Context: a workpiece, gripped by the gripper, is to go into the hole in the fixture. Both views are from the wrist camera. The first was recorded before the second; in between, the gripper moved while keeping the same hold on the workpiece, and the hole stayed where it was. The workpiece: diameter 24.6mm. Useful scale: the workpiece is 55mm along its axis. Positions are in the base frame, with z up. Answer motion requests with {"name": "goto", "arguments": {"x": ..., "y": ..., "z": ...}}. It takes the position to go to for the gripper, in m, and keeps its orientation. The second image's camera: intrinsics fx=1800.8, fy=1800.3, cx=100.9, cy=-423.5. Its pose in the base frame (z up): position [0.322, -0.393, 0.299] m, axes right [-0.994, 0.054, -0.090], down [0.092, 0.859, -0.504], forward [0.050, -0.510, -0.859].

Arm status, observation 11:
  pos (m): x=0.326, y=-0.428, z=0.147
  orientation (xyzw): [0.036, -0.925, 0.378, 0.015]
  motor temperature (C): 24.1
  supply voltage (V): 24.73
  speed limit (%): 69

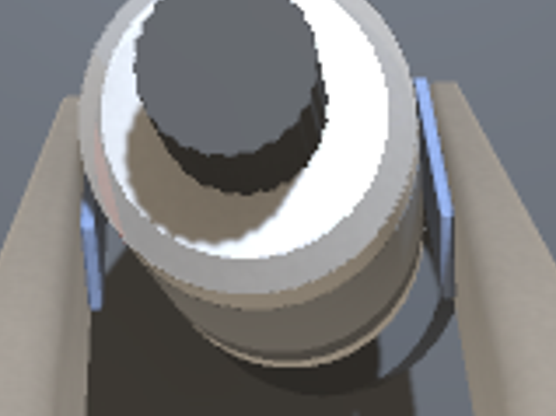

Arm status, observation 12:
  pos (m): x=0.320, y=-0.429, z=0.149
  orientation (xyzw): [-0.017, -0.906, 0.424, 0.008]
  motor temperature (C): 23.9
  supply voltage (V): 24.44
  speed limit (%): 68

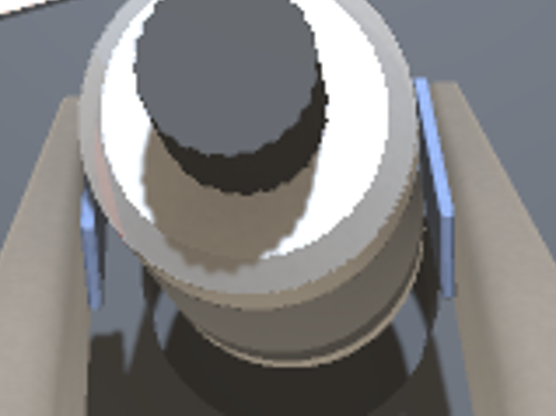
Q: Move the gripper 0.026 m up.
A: {"name": "goto", "arguments": {"x": 0.320, "y": -0.429, "z": 0.175}}
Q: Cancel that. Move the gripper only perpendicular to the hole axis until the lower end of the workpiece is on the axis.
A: {"name": "goto", "arguments": {"x": 0.320, "y": -0.427, "z": 0.149}}
